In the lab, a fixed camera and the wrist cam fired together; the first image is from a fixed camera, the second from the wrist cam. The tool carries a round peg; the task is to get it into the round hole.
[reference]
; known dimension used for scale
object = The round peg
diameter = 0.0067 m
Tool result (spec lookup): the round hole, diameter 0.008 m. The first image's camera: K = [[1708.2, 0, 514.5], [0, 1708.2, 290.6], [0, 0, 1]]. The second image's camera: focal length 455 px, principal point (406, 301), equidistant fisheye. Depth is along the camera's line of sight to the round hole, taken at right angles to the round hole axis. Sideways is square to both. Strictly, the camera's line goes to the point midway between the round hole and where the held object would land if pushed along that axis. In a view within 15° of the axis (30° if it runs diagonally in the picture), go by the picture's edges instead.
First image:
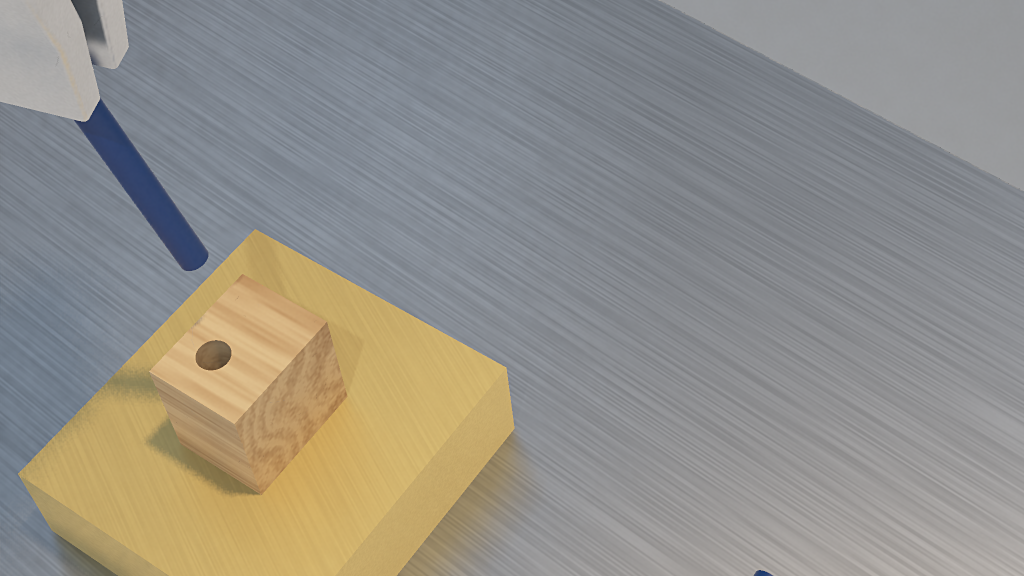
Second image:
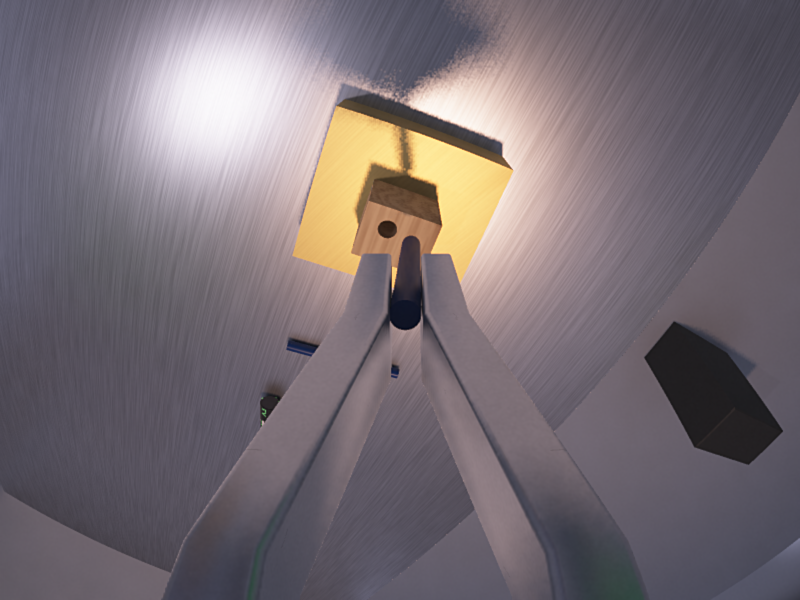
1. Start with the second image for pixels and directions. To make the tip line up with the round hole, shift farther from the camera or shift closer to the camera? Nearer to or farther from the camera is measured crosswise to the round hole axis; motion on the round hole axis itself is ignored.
Farther

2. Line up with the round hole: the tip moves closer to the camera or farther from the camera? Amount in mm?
Farther, 4 mm

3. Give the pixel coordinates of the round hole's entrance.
(387, 229)

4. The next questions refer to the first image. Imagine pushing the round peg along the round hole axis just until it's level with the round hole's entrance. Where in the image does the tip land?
(215, 317)

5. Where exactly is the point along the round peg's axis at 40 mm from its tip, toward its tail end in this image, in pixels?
(104, 132)

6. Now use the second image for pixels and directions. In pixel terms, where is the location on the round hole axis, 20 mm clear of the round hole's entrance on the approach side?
(384, 250)

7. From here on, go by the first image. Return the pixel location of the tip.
(194, 258)

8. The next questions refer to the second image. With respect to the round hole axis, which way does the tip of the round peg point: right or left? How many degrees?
Right, 2°

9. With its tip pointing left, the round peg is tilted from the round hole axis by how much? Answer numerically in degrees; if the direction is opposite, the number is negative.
-2

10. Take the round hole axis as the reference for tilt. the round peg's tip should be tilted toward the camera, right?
yes

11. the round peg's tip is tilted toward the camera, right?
no

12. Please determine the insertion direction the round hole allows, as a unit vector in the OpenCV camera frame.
[0.01, -0.53, 0.85]

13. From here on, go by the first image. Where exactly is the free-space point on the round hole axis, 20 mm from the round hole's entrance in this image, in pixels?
(193, 301)

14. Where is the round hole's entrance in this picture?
(213, 355)

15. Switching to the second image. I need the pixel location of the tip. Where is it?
(411, 244)

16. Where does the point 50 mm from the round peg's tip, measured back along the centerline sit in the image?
(407, 282)

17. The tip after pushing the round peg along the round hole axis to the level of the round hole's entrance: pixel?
(411, 222)

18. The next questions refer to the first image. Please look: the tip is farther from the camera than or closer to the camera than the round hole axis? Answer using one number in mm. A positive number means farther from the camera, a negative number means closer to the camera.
10
